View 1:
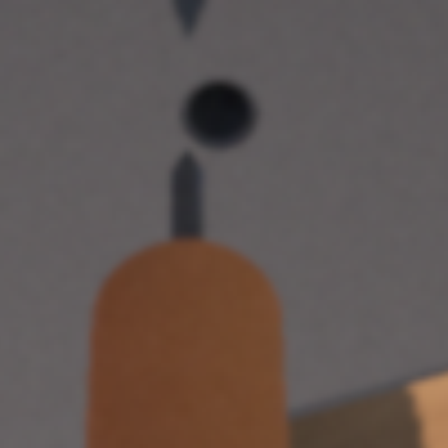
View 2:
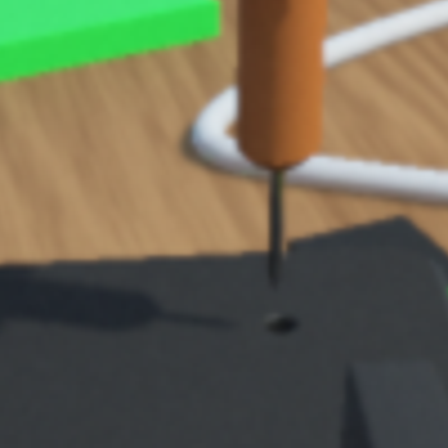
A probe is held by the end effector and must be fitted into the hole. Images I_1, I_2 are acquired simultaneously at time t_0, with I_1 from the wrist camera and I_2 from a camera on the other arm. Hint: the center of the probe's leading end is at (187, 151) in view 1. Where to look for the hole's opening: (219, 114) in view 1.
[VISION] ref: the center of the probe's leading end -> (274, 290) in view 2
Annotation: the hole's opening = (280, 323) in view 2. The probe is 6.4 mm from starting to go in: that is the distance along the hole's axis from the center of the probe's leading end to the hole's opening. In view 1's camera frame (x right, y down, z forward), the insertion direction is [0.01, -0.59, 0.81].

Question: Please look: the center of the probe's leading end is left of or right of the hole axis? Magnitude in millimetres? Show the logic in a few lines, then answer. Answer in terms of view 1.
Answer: Leading end at (187, 151), hole at (219, 114)
Gap along the axis ≈ 6.4 mm
Pushed straight in, it lands at (187, 106)
Its miss has a component of 31.9 px left
Scale that way ≈ 15.39 px/mm
Offset = 31.9 / 15.39 = 2.1 mm
Answer: left, 2.1 mm
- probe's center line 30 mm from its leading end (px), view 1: (186, 400)
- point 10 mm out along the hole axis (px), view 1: (220, 185)
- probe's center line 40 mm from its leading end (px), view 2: (281, 10)
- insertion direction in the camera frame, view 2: [0.07, 0.81, 0.59]
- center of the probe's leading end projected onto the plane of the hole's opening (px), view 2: (273, 330)
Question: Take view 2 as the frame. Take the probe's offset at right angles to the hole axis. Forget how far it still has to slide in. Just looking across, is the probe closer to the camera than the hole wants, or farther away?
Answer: closer
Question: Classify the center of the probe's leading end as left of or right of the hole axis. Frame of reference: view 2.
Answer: left
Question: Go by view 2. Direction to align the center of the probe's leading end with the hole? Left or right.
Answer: right
